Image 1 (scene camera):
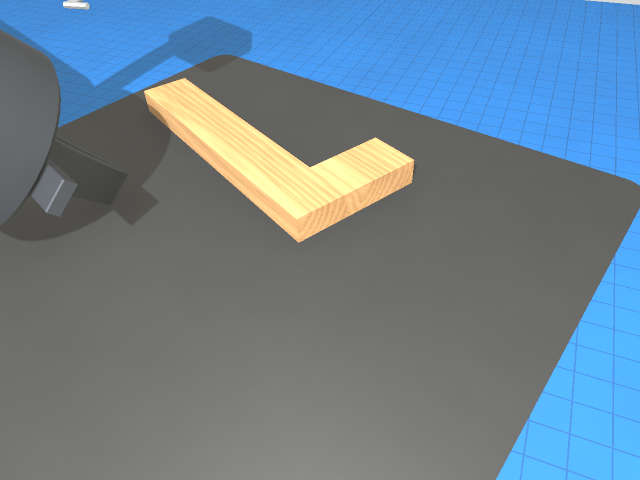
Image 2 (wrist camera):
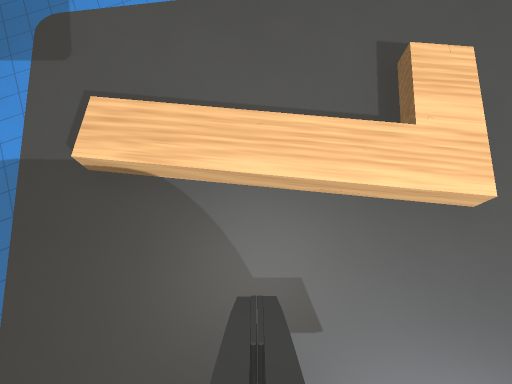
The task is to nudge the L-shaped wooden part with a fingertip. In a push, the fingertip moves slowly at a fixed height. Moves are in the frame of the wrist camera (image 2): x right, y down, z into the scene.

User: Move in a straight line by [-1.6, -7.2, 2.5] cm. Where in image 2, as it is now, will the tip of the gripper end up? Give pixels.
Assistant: [218, 119]

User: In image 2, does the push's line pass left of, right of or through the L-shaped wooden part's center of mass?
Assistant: Left of it

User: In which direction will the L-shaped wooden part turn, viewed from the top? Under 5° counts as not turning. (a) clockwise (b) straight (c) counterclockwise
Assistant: a

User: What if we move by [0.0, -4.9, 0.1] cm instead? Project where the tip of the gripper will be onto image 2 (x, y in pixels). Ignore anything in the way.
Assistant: [256, 169]
